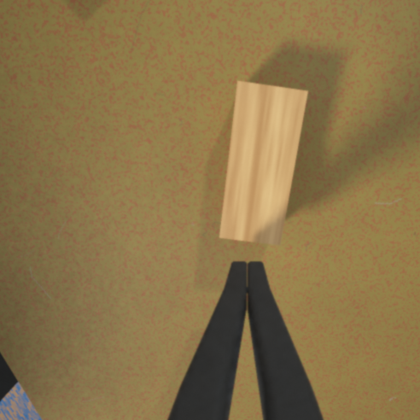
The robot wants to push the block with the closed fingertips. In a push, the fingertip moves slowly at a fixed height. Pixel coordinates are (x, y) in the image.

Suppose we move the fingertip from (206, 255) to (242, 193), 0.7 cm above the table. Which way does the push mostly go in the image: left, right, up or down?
up

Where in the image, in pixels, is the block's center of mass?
(259, 166)

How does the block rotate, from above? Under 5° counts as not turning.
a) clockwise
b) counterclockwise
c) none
c
